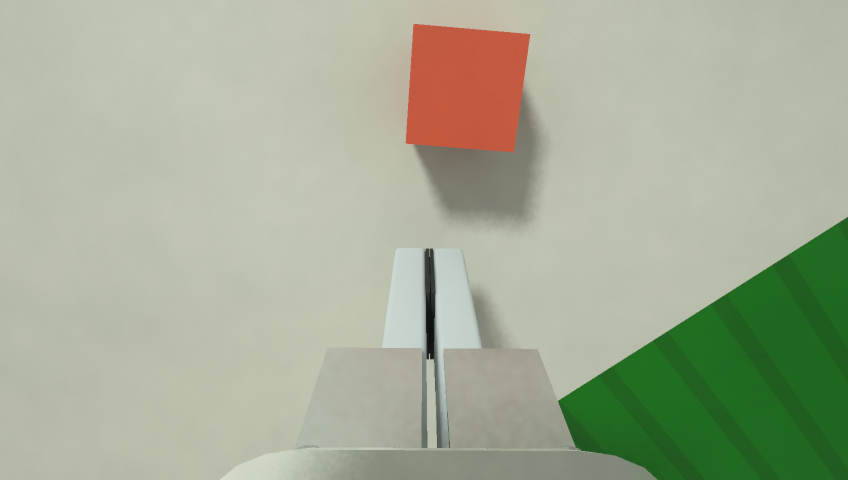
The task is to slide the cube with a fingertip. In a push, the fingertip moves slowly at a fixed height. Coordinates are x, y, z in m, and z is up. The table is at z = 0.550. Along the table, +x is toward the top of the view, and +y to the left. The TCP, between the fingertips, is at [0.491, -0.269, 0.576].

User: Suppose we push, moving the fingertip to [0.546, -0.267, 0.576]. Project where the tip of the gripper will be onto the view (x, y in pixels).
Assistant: [423, 114]

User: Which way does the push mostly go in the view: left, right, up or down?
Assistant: up

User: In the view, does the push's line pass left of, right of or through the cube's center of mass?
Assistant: Left of it

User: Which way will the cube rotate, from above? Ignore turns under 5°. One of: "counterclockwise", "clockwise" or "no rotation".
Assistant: clockwise
